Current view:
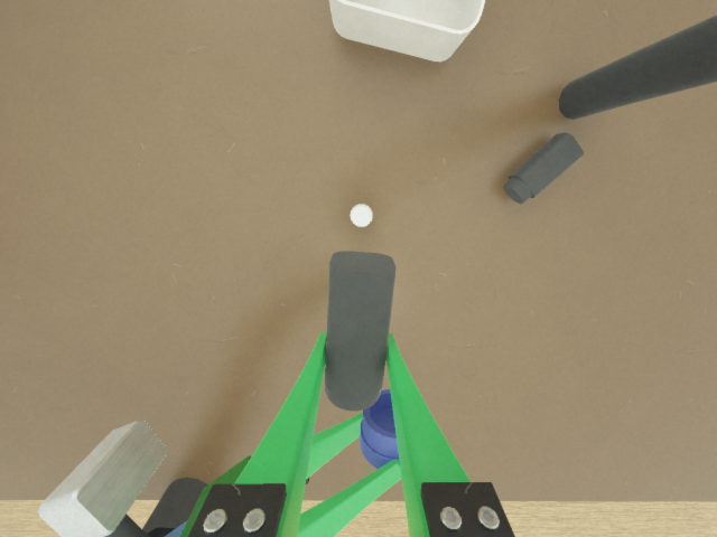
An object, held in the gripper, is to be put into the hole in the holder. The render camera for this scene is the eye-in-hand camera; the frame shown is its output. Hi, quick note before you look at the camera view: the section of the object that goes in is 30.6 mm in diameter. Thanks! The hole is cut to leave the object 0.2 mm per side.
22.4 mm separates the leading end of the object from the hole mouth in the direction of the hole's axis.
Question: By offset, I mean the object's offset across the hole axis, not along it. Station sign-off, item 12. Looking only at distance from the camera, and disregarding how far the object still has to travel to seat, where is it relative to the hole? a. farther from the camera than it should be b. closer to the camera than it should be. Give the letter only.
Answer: b
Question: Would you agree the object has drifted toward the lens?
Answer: Yes
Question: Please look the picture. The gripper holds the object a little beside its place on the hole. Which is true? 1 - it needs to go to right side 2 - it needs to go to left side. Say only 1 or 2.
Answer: 1
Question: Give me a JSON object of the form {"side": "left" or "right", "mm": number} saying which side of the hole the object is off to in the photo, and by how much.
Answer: {"side": "left", "mm": 24.7}
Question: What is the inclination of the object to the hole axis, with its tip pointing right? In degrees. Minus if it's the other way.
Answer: -3
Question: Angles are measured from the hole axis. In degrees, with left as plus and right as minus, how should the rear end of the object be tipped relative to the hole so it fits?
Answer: +3°
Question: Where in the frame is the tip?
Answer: (352, 390)
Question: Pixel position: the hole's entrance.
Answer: (394, 411)
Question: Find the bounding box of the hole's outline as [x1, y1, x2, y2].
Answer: [369, 393, 420, 432]
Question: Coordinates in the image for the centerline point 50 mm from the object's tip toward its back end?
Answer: (359, 308)
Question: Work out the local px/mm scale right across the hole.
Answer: 1.7
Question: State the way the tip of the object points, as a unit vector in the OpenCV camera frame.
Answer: [-0.08, 0.95, 0.29]
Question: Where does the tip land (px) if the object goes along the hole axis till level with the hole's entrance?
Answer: (352, 422)
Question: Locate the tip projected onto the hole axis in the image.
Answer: (396, 380)
